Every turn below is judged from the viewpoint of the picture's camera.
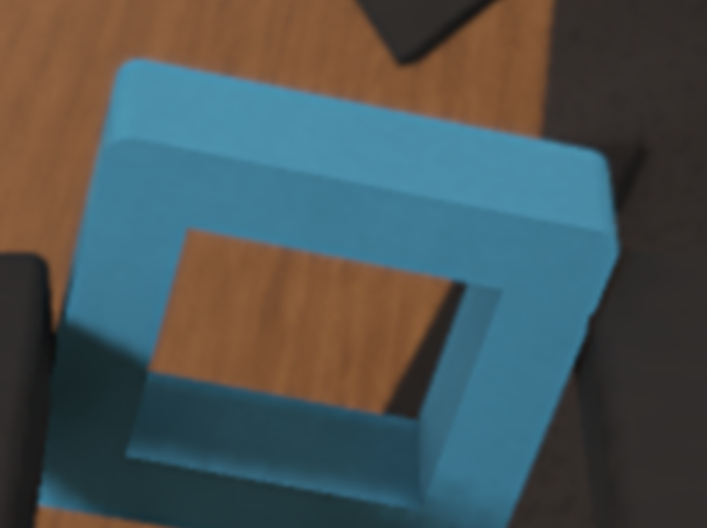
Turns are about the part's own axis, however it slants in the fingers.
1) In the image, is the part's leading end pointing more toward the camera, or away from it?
away
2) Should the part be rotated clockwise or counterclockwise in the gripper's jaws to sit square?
counterclockwise
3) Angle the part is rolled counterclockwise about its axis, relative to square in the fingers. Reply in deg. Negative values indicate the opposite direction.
-13
